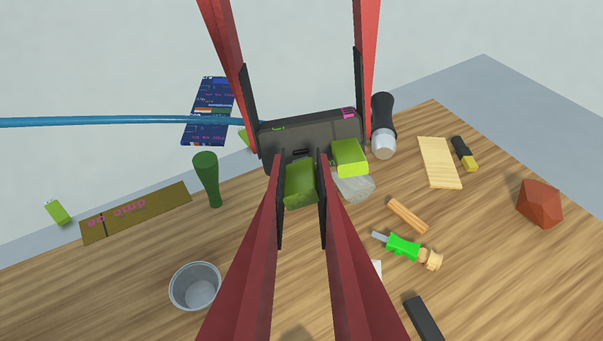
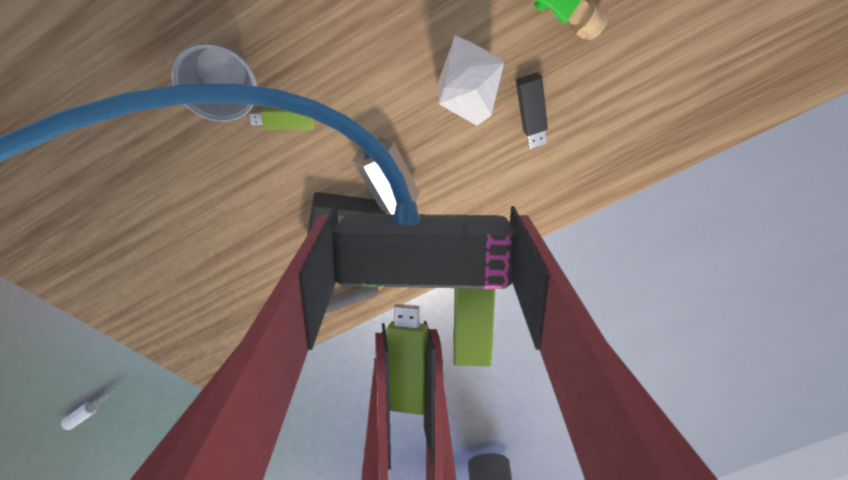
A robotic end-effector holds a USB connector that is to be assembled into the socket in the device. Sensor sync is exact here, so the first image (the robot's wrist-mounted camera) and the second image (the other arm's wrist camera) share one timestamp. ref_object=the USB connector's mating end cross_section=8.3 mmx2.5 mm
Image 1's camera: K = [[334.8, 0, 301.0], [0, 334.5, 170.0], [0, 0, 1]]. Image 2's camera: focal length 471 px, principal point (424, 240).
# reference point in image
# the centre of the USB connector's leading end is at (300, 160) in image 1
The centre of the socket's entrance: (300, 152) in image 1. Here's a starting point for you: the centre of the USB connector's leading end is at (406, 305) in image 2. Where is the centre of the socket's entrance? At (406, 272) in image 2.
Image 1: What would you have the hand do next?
Turn the USB connector 10° clockwise, as seen from its rear end. Then slide it straight in.
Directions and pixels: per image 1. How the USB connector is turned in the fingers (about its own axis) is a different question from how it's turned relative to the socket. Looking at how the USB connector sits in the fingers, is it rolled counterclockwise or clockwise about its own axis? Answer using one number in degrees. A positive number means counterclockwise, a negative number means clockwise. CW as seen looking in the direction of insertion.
20
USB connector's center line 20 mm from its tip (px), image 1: (300, 179)
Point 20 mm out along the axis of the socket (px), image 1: (300, 168)
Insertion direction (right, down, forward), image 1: [0.00, -0.40, 0.92]
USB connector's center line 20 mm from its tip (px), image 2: (407, 362)
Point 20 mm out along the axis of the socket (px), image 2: (406, 331)
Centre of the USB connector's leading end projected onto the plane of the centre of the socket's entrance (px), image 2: (406, 272)
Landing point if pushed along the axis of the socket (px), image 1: (300, 151)
